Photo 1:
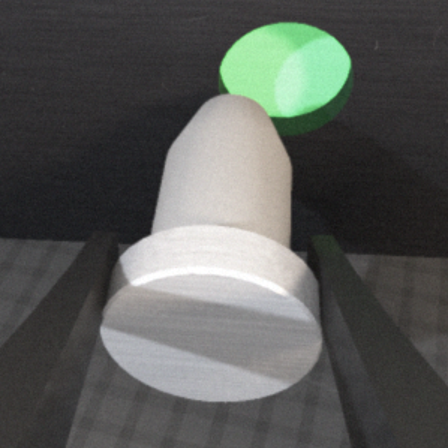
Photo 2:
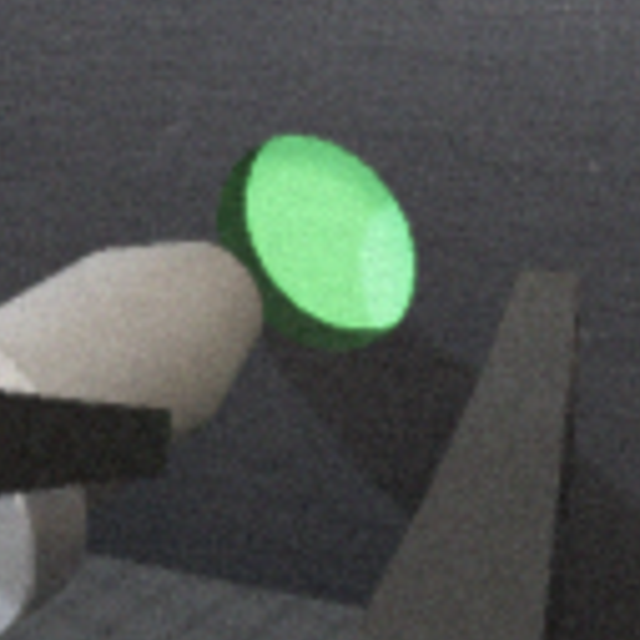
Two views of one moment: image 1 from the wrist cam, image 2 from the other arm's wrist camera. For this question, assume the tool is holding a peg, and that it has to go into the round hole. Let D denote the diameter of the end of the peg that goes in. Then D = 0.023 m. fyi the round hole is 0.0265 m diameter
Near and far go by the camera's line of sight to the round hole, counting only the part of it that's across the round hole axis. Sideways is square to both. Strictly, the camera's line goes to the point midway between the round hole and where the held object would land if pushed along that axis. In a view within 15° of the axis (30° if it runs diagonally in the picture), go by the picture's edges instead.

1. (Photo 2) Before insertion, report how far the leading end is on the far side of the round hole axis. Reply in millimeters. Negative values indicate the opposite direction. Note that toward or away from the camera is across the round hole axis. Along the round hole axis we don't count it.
10.9
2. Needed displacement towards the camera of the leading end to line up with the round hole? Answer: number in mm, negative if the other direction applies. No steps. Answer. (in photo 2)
10.9
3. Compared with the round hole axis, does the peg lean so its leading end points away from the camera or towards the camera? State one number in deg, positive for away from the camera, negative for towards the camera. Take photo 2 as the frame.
-1.7
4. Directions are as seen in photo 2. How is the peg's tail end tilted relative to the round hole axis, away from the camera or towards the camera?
Away
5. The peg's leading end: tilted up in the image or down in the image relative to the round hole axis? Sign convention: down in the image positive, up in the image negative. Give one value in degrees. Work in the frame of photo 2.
1.3
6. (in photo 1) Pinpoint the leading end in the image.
[233, 124]
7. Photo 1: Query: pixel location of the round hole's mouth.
[285, 83]
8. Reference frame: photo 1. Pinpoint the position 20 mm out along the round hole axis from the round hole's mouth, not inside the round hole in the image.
[287, 147]
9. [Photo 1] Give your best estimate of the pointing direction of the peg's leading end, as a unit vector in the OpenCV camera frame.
[0.09, -0.71, 0.70]
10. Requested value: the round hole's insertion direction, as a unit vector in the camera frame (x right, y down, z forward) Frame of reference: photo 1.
[0.05, -0.72, 0.70]
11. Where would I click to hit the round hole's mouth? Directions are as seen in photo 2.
[312, 245]
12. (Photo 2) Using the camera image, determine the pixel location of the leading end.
[210, 301]
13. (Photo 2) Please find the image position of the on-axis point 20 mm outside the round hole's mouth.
[218, 311]
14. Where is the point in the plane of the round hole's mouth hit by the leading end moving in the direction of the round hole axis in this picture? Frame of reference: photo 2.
[246, 276]
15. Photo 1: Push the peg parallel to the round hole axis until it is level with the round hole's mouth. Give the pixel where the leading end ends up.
[234, 101]
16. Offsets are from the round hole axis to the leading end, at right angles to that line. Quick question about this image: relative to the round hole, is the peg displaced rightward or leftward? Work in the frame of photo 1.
It's displaced leftward.
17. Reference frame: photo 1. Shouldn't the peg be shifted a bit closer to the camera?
Yes
